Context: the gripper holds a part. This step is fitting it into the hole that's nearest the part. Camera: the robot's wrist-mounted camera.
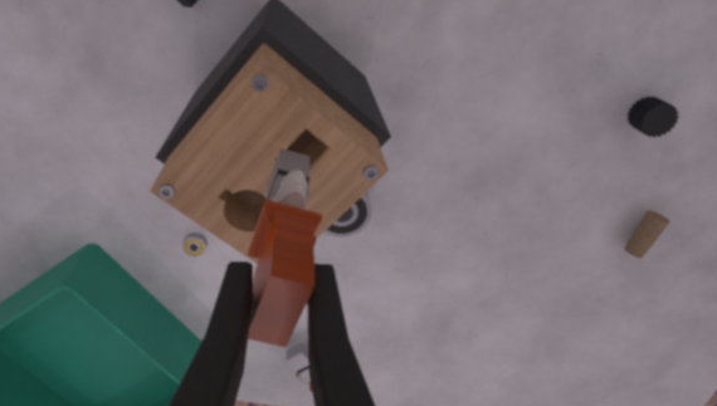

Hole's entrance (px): [302, 154]
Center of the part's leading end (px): [288, 169]
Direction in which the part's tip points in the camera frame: [0.02, -0.53, 0.85]
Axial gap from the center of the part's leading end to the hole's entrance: 11 mm

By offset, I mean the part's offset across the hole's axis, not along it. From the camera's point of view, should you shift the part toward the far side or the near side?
The near side

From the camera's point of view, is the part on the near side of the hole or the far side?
The far side.

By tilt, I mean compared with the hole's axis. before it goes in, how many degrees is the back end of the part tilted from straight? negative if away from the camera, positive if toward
-6°

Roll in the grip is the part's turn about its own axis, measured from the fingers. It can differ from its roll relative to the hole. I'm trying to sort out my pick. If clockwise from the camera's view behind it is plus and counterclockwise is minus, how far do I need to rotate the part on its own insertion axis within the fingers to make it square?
-16°

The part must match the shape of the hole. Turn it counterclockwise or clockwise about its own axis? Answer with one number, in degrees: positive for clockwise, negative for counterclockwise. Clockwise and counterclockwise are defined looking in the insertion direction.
23
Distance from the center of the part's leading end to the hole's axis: 6 mm
